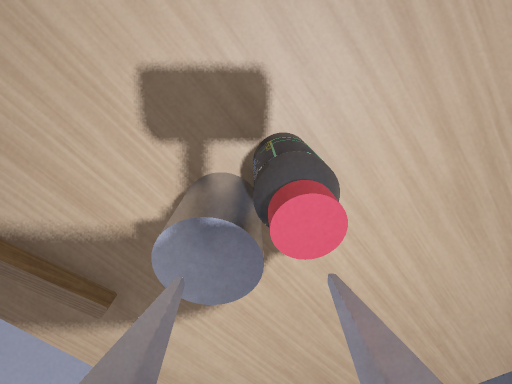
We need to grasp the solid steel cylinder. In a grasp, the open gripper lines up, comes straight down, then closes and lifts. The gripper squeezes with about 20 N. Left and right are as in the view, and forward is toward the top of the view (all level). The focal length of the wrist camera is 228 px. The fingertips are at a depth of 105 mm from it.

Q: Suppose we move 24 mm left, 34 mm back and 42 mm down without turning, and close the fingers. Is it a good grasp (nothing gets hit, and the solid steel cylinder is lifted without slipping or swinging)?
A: No
